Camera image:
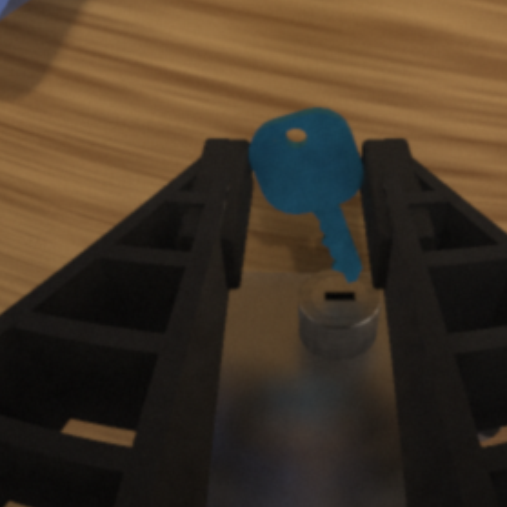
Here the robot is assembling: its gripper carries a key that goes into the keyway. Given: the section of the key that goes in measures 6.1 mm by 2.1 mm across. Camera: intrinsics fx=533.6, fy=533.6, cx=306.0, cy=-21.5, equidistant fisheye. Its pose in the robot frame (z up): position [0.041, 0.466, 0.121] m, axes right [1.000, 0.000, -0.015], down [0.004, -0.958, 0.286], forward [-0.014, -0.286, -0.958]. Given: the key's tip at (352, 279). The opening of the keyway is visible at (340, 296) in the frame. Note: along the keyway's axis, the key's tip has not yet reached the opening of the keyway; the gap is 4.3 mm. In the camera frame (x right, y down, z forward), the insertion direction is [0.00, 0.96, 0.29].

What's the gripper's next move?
Swing the key's rear end 20° to the right and 9° toward the viewer, pivoting on its tip. Shift the key 2 mm to the left and 1 mm toward the viewer. Then push it straight in.
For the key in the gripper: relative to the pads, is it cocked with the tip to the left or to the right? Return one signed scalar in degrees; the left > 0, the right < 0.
-19
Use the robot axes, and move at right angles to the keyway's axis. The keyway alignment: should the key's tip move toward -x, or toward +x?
-x
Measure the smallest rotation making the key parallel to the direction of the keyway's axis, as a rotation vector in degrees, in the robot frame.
[11, 0, -19]
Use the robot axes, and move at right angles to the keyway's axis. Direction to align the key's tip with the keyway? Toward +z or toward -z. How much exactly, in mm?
+z, 1 mm
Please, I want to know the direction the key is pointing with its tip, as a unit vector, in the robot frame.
[0.32, -0.93, 0.18]
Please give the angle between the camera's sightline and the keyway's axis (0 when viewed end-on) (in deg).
39°
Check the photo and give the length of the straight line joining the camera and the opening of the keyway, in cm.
12.0 cm
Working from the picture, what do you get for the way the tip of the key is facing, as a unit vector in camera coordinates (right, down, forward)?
[0.32, 0.94, 0.09]
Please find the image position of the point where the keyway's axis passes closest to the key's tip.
(340, 283)
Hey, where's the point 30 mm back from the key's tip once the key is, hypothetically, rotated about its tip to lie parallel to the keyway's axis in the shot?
(359, 169)
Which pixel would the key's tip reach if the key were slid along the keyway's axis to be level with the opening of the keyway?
(350, 291)
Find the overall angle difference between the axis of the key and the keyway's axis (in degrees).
22°
